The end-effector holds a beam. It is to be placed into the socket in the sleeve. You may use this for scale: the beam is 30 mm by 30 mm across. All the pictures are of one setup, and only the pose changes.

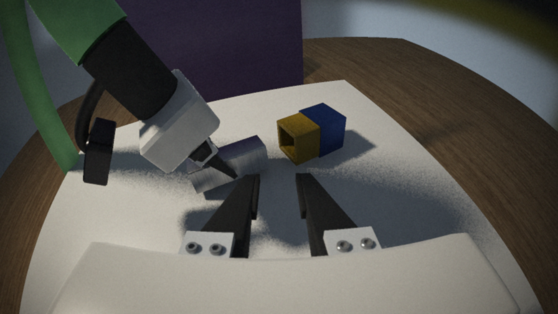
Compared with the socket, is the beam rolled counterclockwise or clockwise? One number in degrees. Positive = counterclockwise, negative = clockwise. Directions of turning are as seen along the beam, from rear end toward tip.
5
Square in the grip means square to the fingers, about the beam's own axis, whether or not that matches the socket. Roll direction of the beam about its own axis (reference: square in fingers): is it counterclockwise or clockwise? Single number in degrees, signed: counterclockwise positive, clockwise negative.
5
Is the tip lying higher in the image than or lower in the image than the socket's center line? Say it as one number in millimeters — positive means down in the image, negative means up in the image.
-1.8
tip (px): (263, 150)
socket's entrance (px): (286, 143)
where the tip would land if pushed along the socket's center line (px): (285, 142)

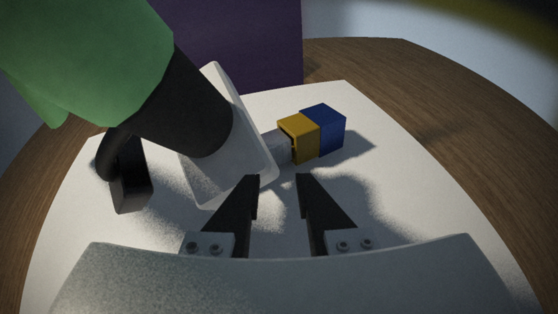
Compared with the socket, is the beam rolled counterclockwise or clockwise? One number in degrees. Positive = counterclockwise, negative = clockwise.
0
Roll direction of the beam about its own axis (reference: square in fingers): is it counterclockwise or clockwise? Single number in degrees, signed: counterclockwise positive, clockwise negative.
29
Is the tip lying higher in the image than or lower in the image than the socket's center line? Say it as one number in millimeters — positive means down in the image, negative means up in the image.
0.0
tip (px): (284, 143)
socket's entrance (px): (286, 143)
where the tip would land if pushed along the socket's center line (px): (286, 143)
